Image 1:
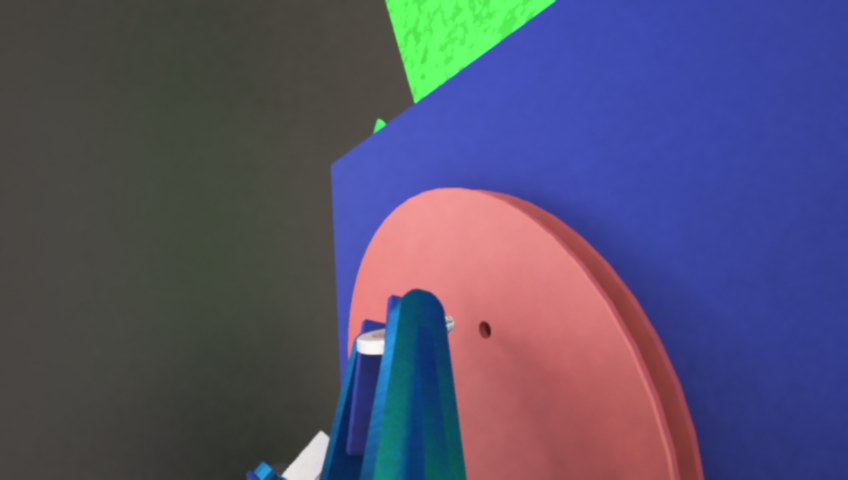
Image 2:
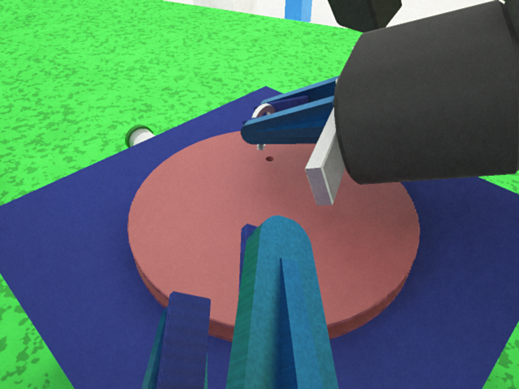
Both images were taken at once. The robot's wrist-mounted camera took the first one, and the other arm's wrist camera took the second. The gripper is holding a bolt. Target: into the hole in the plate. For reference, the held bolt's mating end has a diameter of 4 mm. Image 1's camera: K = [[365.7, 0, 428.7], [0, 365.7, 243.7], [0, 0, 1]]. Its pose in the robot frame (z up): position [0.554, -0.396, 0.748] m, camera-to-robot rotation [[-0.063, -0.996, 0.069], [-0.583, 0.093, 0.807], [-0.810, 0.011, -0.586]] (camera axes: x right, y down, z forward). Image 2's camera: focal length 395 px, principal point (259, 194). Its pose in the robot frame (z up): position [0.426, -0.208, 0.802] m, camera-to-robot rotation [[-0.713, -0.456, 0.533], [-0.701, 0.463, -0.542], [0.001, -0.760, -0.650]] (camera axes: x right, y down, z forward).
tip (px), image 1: (449, 323)
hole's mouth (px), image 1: (484, 329)
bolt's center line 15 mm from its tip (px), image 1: (397, 337)
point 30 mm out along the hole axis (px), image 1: (375, 352)
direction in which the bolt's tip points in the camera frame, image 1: [0.79, -0.06, 0.61]
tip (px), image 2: (260, 148)
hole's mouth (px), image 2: (269, 158)
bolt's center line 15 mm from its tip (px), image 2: (262, 122)
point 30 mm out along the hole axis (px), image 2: (270, 105)
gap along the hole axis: 7.5 mm
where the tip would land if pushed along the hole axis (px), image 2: (260, 160)
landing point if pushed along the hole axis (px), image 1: (472, 319)

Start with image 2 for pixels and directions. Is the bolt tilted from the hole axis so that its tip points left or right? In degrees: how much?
left, 3°

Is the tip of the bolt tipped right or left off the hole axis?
left

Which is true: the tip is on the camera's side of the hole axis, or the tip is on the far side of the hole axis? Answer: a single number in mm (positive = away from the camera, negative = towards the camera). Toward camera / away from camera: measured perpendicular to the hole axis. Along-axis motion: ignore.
-1.7

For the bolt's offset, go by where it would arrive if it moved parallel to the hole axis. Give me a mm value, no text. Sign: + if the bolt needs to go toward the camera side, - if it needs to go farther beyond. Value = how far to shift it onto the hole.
-1.7

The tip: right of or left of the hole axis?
left

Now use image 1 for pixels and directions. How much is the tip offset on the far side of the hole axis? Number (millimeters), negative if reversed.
3.8

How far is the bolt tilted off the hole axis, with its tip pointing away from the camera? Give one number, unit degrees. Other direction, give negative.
1
